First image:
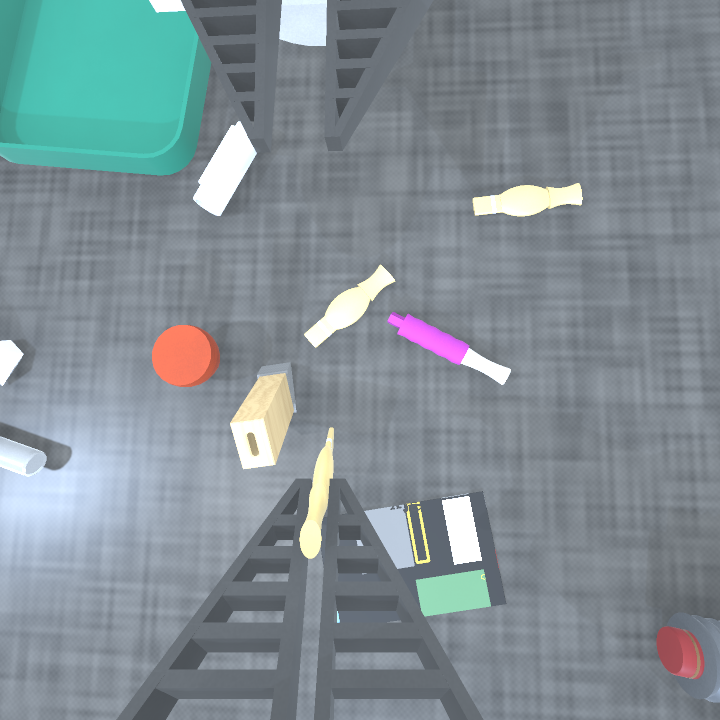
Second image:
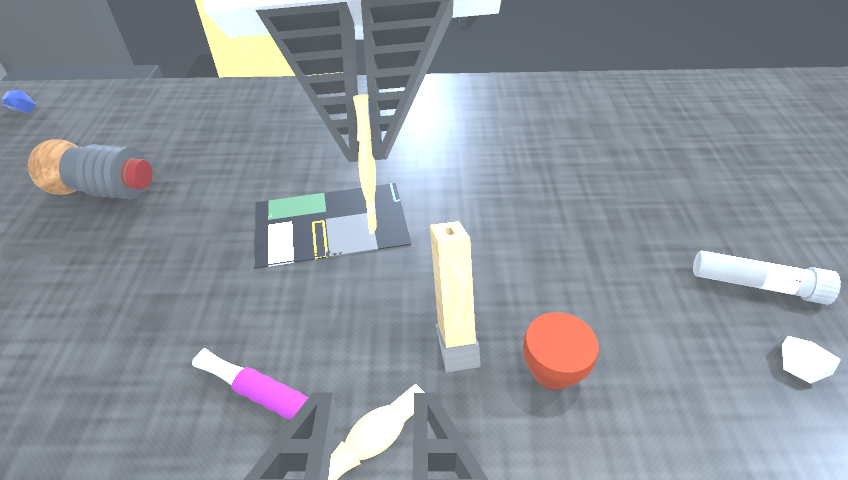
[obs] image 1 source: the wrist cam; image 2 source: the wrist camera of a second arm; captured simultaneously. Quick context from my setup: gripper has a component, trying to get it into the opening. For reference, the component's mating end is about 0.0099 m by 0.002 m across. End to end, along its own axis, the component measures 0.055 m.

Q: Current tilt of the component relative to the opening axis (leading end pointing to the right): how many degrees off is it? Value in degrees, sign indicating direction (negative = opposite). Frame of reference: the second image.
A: -2
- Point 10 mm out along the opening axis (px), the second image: x=447, y=208
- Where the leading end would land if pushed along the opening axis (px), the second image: x=374, y=240
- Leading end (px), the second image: x=373, y=230
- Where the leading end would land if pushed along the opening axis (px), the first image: x=332, y=432
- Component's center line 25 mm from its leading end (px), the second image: x=367, y=172
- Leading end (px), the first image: x=331, y=438
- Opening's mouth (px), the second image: x=449, y=230
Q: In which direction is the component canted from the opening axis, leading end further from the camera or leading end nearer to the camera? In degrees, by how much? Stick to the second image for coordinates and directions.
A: 2 deg further
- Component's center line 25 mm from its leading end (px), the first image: x=323, y=474
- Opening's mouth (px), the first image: x=252, y=444
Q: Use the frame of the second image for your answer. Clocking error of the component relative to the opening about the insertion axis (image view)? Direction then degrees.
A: CW 12 deg
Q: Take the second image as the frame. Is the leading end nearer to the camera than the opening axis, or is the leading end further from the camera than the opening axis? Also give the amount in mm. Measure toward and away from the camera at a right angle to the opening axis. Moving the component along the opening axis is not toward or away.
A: 4 mm nearer
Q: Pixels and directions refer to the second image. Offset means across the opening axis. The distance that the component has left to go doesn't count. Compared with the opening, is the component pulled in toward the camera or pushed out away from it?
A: Pulled in
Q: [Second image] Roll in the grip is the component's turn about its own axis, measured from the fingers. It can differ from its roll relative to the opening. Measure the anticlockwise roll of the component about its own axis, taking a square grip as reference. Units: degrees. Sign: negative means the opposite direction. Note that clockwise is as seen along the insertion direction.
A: -3
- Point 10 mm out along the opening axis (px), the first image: x=246, y=458
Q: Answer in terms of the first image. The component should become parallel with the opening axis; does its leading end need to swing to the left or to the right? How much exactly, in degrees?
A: 2 deg left
